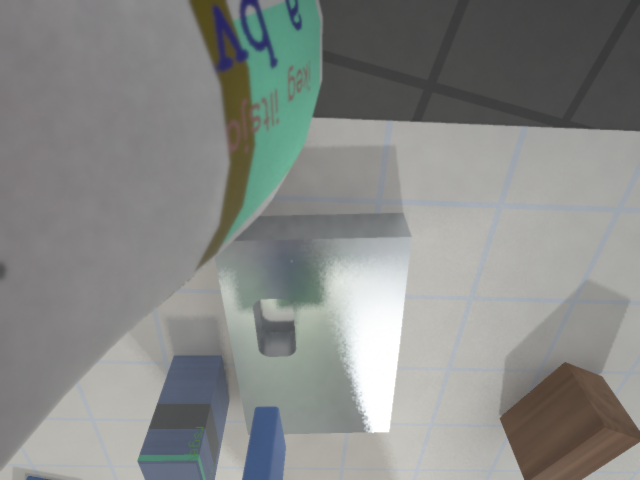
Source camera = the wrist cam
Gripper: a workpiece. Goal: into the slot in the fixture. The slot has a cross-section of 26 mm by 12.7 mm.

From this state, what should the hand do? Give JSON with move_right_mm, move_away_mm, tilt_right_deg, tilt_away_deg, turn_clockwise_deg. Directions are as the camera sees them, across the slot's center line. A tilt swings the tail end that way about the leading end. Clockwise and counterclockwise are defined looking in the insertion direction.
{"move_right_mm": -1.5, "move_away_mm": -10.5, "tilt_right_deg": 3, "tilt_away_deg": 0, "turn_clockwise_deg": 3}

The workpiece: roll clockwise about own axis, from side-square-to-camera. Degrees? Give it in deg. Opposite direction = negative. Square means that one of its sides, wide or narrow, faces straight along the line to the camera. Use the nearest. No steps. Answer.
-12
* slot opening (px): (275, 329)
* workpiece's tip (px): (271, 428)
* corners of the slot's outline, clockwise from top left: (251, 299), (292, 298), (296, 356), (259, 357)
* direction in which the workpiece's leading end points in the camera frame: [0.03, -0.54, 0.84]
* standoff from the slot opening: 28.2 mm
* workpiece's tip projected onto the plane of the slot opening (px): (277, 352)
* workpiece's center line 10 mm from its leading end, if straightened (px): (268, 462)
